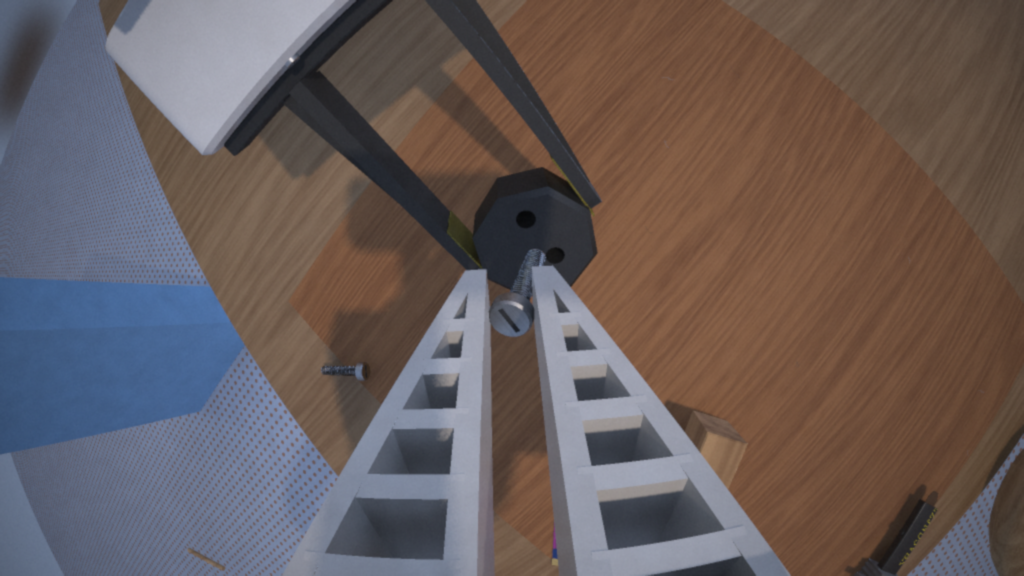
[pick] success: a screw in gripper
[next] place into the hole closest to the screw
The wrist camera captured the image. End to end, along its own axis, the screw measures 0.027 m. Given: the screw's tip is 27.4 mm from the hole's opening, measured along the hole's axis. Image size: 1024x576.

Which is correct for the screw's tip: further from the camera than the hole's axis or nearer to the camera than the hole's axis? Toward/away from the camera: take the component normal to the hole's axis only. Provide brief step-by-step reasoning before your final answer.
Tip at [536, 256], hole at [525, 219]
Gap along the axis ≈ 27.4 mm
Pushed straight in, it lands at [529, 211]
Its miss has a component of 7.0 px nearer to the camera
Scale that way ≈ 2.94 px/mm
Offset = 7.0 / 2.94 = 2.4 mm
=> Nearer

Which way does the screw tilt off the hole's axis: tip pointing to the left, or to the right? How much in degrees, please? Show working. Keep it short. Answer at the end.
Tip at [536, 256]
20 mm back along its center line: [517, 302]
If it were straight, that would be at [543, 303]
The difference has a component of 25.7 px to the left
At about 4.59 px/mm, that's 25.7 / 4.59 = 5.6 mm
Its tail end leans asin(5.6 / 20) = 16° that way, so its tip points to the right
=> 16 deg right
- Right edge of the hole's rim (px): [535, 218]
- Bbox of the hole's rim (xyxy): [515, 210, 536, 228]
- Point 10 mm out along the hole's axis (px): [527, 234]
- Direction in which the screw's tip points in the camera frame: [0.25, -0.55, 0.80]
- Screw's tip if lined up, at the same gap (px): [532, 265]
